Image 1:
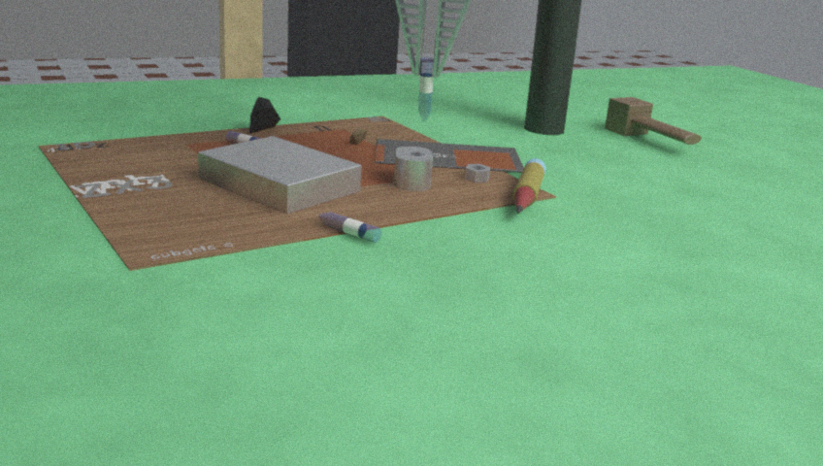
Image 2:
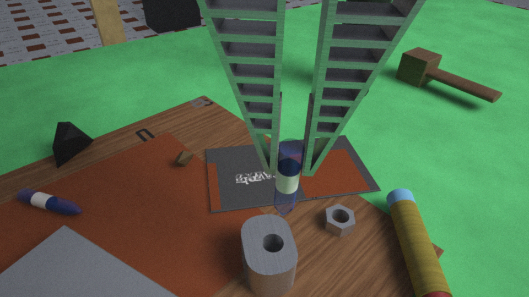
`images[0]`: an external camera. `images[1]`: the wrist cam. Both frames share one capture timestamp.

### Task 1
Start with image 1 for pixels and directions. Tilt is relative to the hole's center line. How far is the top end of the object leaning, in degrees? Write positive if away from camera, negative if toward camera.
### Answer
-9°

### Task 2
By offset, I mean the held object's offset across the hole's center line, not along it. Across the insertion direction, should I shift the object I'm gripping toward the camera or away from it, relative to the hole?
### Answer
I should shift it away from the camera.

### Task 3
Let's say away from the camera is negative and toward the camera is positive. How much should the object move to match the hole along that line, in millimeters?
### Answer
-2.2 mm

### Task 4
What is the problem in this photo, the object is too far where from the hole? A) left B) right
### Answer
B

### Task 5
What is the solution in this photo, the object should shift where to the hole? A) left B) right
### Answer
A
